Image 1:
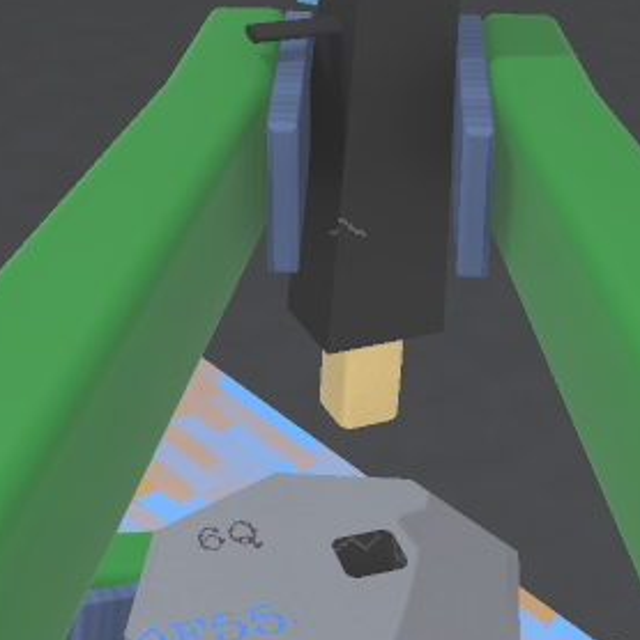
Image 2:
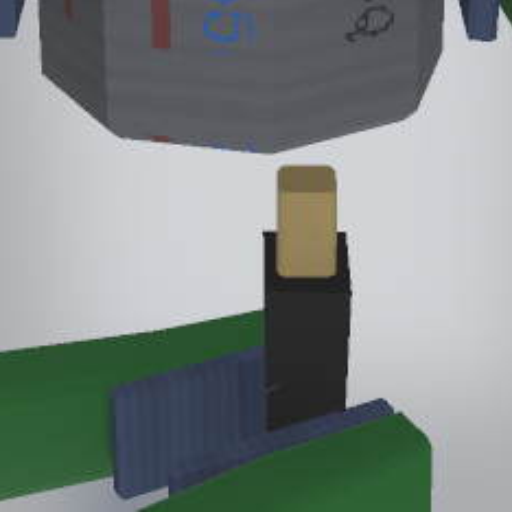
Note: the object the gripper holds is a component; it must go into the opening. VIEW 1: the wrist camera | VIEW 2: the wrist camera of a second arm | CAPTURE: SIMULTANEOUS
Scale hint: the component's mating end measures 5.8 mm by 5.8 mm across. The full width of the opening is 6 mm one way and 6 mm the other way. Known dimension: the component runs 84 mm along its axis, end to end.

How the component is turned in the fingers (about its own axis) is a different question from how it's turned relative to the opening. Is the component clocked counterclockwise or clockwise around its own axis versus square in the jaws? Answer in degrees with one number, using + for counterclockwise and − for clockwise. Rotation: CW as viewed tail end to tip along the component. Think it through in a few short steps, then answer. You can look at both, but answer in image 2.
Across its tip, its midline runs from (277, 178) to (336, 178)
Square in the fingers, that would run from (280, 185) to (332, 172)
So it's rolled about 27° counterclockwise
Final answer: 27
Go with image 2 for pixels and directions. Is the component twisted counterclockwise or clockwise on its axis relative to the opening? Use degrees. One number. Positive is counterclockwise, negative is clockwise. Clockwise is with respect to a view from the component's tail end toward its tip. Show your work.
Across its tip, its midline runs from (277, 178) to (336, 178)
Matched to the opening, that would run from (277, 180) to (336, 176)
So it's rolled about 7° counterclockwise
Final answer: 7
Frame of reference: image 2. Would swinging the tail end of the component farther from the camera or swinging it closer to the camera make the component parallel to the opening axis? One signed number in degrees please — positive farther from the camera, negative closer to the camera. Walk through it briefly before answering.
Tip at (306, 178)
20 mm back along its center line: (305, 352)
If it were straight, that would be at (306, 357)
The difference has a component of 5.4 px farther from the camera
At about 5.41 px/mm, that's 5.4 / 5.41 = 1.0 mm
Its tail end leans asin(1.0 / 20) = 3° that way, so its tip points closer to the camera
Final answer: -3
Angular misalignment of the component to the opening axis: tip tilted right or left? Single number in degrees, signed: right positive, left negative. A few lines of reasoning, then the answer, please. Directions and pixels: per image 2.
Tip at (306, 178)
20 mm back along its center line: (305, 352)
If it were straight, that would be at (306, 357)
The difference has a component of 1.7 px left
At about 9.85 px/mm, that's 1.7 / 9.85 = 0.2 mm
Its tail end leans asin(0.2 / 20) = 1° that way, so its tip points right
Final answer: 1
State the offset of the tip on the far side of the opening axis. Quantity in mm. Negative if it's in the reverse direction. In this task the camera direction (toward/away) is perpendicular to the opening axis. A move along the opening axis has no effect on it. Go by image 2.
0.5
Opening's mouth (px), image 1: (369, 553)
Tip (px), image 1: (357, 408)
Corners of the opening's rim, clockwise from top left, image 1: (328, 539), (389, 527), (411, 566), (348, 580)
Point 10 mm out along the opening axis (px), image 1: (371, 463)
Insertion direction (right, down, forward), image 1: [-0.02, 0.91, 0.41]
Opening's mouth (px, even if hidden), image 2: (265, 53)
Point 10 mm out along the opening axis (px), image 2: (266, 149)
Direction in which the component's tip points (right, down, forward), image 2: [0.00, -0.94, -0.35]
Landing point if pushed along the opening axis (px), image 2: (306, 51)
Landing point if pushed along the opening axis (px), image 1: (355, 527)
